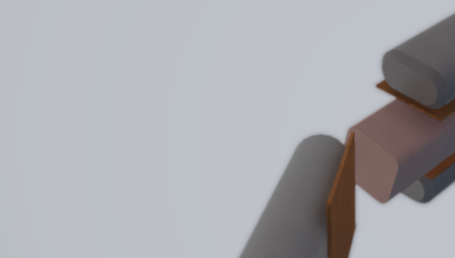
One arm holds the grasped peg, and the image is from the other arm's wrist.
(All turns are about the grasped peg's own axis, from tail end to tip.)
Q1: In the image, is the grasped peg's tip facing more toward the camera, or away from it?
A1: Toward
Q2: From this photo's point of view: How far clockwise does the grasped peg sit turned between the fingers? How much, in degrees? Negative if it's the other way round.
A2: 10
